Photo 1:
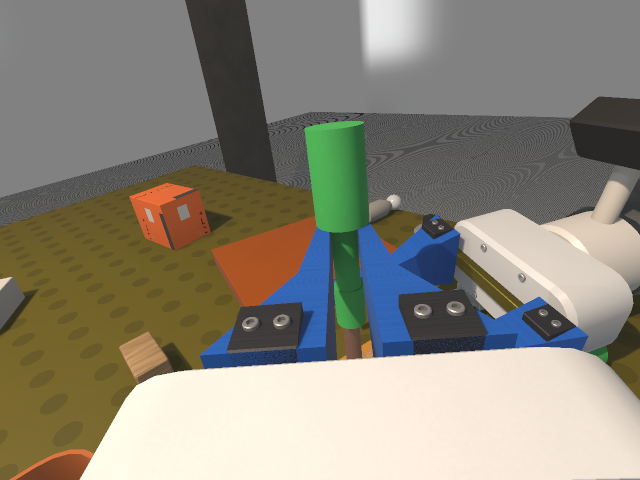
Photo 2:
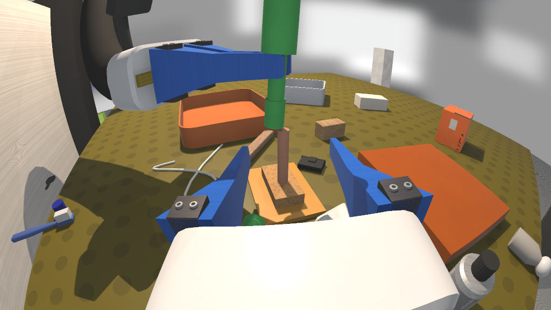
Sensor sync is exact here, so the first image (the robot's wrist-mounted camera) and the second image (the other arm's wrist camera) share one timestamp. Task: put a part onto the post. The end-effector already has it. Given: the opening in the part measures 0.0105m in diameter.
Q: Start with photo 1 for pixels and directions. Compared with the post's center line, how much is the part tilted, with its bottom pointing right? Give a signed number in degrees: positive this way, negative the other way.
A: 0
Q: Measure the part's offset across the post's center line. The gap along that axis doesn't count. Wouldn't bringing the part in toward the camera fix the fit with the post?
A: No
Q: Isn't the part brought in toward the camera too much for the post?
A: Yes
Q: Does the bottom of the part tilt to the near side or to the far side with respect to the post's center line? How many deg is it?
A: Near side, 4°
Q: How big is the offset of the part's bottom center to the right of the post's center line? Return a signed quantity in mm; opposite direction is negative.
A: +0.4
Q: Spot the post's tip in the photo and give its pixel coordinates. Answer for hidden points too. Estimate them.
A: [350, 314]
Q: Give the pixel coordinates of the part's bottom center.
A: [351, 320]
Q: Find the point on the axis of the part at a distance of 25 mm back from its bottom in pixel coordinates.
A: [348, 281]
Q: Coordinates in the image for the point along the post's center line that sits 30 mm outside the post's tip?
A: [346, 270]
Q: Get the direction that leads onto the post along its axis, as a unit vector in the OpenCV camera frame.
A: [0.11, 0.88, 0.47]
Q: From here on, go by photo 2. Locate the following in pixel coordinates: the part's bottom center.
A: [273, 125]
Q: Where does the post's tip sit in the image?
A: [283, 129]
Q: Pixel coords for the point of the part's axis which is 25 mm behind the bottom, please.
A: [275, 96]
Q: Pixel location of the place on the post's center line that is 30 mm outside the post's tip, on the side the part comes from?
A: [283, 93]
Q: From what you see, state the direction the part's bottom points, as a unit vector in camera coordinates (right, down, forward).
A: [-0.06, 0.86, 0.51]
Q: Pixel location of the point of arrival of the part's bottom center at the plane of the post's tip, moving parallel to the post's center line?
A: [273, 128]
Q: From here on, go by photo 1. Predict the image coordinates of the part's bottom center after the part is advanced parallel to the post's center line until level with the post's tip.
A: [351, 323]
